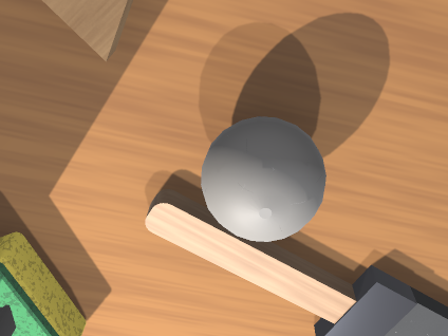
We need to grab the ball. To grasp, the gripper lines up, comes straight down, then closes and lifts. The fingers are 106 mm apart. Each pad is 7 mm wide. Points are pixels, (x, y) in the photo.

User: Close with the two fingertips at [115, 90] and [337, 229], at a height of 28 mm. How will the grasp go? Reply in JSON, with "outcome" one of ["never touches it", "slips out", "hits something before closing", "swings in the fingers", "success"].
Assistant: {"outcome": "success"}
